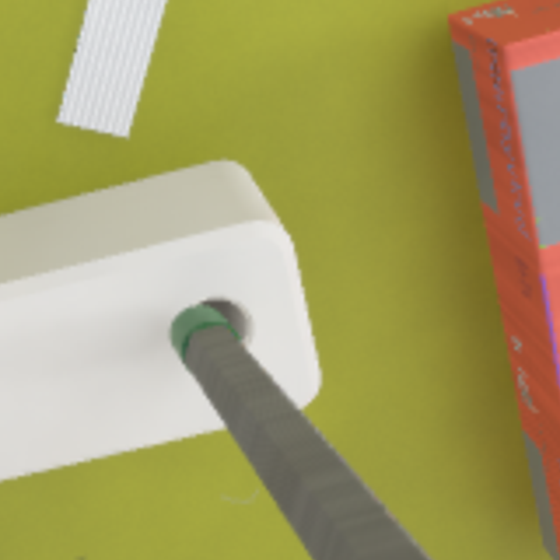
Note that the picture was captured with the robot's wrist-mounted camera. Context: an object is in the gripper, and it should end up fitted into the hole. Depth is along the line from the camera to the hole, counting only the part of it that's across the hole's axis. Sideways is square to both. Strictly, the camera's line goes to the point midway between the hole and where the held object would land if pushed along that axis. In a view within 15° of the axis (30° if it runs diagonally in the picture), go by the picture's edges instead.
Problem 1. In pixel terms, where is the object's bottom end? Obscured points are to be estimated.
[197, 331]

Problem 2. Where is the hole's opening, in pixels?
[215, 331]

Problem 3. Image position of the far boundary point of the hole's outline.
[225, 358]

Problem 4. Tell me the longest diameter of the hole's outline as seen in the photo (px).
66 px

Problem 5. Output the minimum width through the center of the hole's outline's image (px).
59 px

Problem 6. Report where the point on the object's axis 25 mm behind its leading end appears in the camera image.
[238, 386]

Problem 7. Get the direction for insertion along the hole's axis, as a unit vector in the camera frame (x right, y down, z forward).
[0.02, -0.32, 0.95]

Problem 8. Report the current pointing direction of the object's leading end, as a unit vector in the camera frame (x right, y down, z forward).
[0.00, -0.12, 0.99]

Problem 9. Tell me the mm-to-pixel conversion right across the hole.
7.5

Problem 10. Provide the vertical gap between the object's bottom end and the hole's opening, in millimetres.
3.5 mm

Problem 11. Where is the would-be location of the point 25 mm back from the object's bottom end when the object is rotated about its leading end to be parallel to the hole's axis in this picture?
[232, 428]

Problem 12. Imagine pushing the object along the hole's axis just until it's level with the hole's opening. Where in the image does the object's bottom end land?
[193, 320]

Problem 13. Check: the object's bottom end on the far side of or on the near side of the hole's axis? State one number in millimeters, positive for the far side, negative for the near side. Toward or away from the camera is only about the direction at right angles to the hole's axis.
-2.6

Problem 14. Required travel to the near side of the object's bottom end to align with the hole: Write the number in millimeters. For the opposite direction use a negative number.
-2.6

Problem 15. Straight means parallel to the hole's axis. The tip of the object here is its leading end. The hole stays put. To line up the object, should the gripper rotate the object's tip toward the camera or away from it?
Rotate the tip 10° toward the camera.

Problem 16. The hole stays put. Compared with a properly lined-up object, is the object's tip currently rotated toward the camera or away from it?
The tip is rotated 10° away from the camera.

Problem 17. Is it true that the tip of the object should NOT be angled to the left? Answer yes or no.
yes

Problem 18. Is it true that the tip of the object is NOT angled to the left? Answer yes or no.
no
